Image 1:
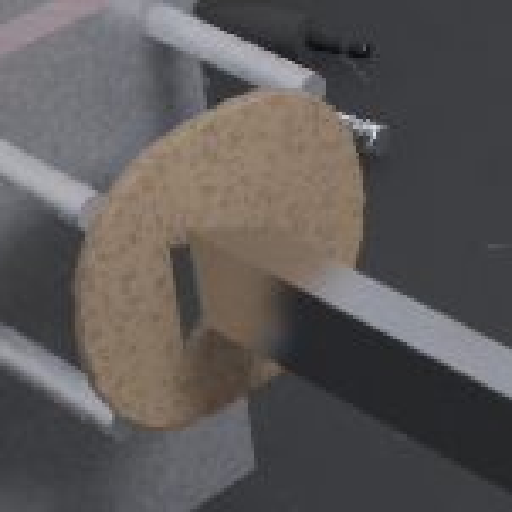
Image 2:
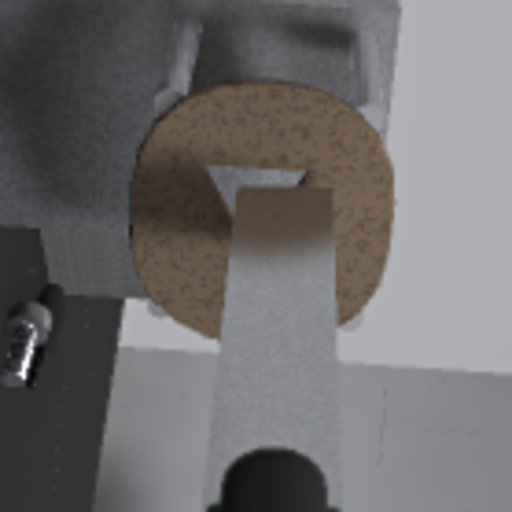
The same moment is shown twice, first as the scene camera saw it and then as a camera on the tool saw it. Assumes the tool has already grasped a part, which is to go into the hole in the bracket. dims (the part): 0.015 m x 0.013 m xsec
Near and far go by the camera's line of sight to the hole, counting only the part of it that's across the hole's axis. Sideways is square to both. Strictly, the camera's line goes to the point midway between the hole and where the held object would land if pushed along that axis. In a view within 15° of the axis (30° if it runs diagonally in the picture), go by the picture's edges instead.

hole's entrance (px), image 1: [206, 285]
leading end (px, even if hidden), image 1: [217, 258]
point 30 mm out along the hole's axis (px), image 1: [357, 368]
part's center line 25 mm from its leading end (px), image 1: [345, 325]
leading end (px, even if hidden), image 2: [284, 208]
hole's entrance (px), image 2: [253, 196]
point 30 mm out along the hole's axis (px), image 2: [243, 296]
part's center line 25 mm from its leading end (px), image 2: [281, 294]
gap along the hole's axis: 3 mm
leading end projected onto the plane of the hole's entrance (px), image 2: [285, 199]
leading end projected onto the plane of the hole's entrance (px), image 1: [203, 250]
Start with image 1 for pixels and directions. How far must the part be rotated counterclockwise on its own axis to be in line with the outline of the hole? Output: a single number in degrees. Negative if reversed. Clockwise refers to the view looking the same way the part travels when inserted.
-3
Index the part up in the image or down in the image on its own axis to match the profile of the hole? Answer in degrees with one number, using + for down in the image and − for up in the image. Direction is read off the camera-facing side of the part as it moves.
-3
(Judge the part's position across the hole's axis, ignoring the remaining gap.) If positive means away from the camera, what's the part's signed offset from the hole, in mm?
-4 mm
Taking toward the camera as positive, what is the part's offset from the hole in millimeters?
4 mm
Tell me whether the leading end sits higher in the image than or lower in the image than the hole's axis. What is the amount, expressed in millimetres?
4 mm higher
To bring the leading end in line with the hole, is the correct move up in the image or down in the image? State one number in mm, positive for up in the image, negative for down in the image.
-4
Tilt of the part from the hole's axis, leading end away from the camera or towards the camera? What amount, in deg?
0°
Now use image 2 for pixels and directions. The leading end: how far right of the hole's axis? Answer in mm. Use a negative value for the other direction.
+5
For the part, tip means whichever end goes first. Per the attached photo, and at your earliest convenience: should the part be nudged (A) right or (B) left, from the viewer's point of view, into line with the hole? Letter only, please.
B
